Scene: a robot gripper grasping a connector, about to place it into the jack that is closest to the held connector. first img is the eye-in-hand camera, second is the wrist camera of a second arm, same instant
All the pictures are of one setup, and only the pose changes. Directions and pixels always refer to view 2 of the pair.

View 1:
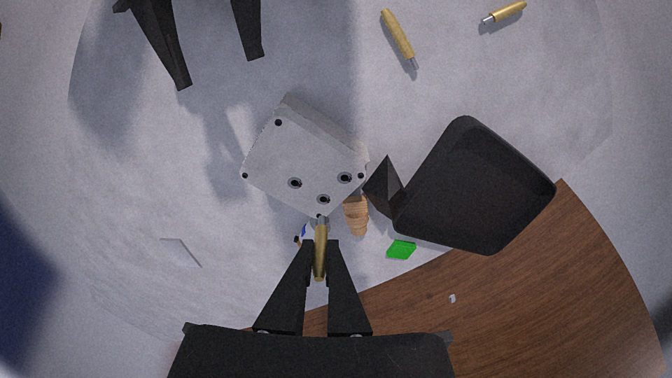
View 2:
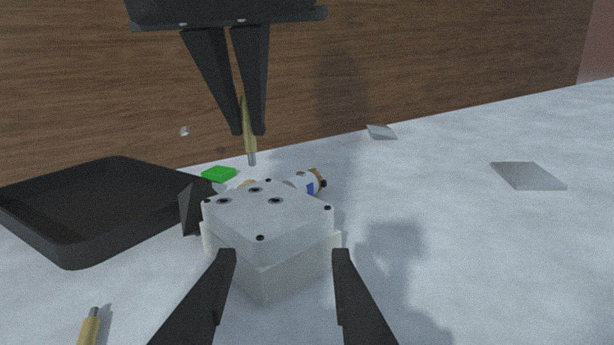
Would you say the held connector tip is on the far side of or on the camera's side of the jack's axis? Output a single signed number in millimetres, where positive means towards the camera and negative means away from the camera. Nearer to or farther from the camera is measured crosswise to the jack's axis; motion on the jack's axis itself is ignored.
0.1
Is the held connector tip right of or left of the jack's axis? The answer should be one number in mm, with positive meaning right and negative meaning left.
0.0
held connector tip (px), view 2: [252, 165]
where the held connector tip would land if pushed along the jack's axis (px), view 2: [255, 190]
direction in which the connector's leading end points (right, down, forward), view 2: [0.05, 0.93, 0.37]
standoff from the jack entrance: 19.1 mm

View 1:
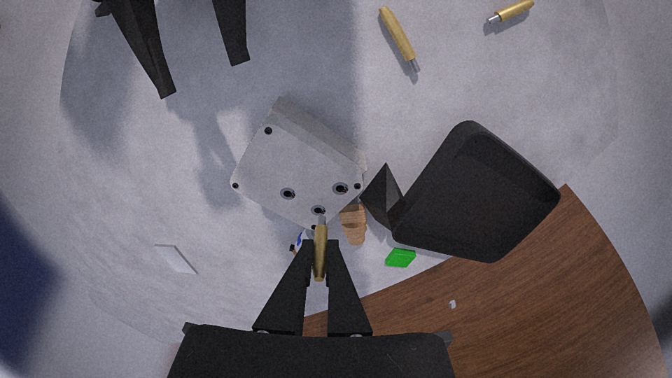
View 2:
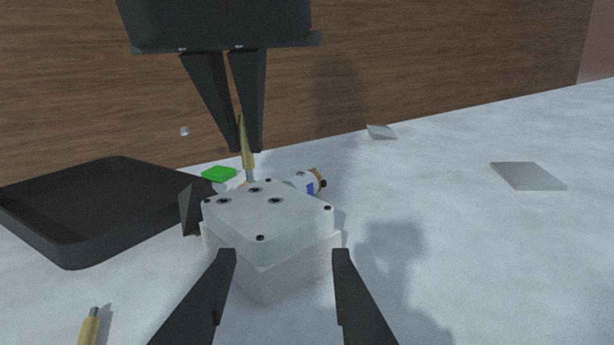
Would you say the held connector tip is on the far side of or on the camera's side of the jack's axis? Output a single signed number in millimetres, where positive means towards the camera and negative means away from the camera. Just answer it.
-1.4
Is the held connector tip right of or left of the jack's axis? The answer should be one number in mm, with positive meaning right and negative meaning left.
-2.9
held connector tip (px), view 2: [250, 181]
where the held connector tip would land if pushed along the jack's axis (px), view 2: [251, 189]
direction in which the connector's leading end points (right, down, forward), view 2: [0.05, 0.93, 0.36]
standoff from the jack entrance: 6.4 mm

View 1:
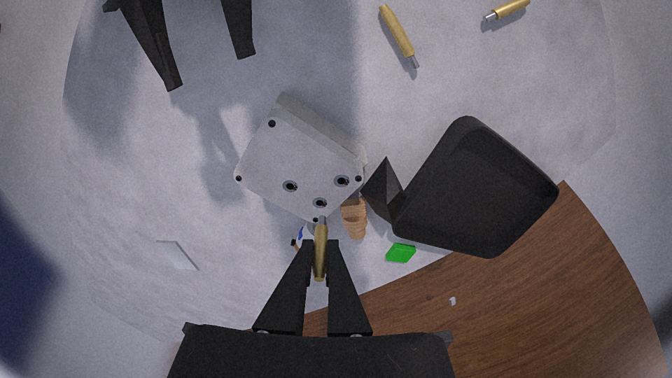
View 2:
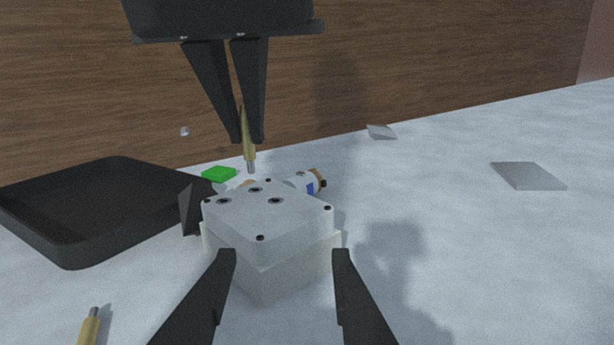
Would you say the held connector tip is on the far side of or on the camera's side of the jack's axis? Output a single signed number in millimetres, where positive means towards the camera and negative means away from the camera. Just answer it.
-2.7
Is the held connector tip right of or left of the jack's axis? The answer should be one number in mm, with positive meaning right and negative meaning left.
-1.3
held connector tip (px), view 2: [251, 173]
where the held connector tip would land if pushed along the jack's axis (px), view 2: [253, 188]
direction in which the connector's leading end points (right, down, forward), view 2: [0.05, 0.93, 0.36]
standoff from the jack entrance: 12.5 mm

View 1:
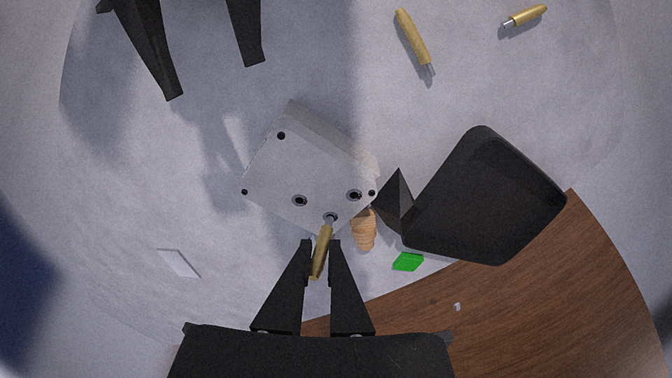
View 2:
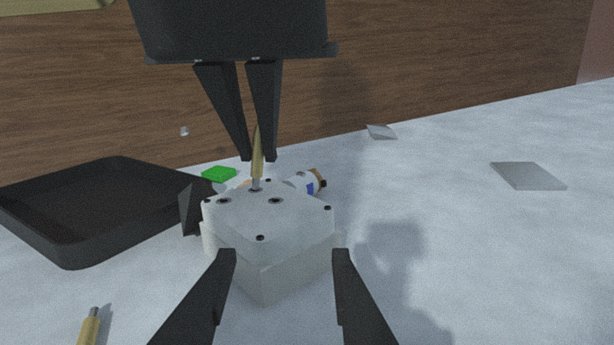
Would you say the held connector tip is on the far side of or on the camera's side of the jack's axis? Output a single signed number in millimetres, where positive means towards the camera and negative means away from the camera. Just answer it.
-0.1
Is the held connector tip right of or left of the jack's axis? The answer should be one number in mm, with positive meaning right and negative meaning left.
0.1
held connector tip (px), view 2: [255, 189]
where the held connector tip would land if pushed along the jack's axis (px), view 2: [255, 189]
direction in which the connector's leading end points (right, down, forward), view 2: [-0.12, 0.90, 0.41]
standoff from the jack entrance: 0.5 mm

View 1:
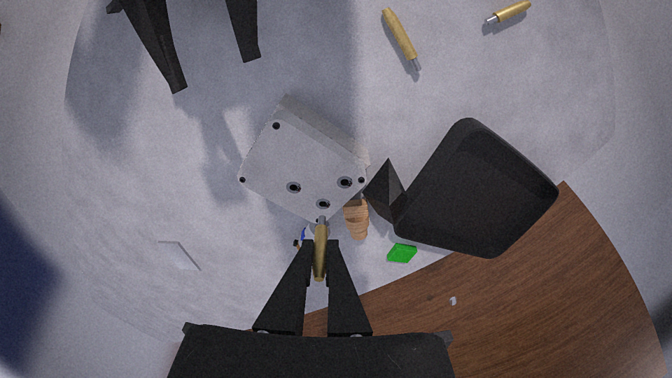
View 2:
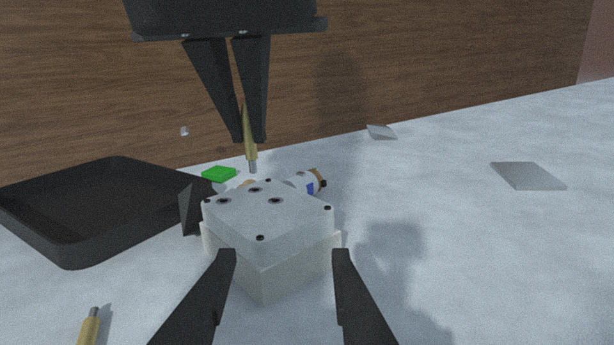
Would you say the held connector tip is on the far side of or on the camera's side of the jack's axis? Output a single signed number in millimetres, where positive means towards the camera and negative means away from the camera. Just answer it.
0.0
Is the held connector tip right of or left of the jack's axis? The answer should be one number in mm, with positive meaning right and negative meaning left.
0.0
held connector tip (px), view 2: [253, 172]
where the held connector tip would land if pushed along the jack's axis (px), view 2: [255, 189]
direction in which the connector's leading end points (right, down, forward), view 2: [0.05, 0.93, 0.36]
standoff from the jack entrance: 13.5 mm

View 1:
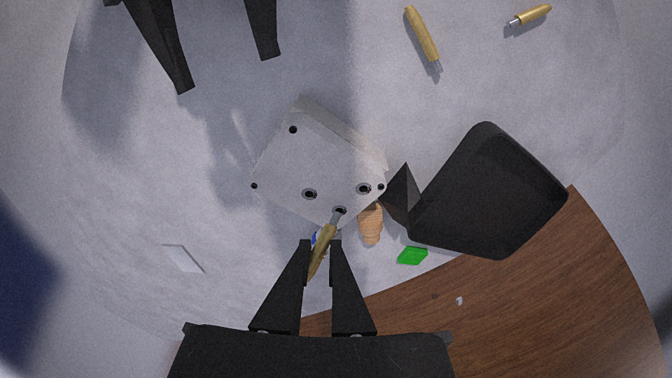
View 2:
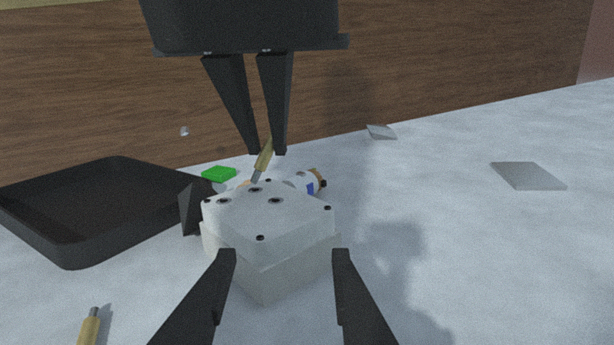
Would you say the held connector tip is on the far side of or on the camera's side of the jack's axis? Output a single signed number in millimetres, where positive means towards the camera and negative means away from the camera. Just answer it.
5.4
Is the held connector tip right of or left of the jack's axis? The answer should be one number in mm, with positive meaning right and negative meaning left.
-1.1
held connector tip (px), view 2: [253, 183]
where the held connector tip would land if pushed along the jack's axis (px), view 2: [254, 193]
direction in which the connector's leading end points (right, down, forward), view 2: [-0.42, 0.90, 0.15]
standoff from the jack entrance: 7.8 mm
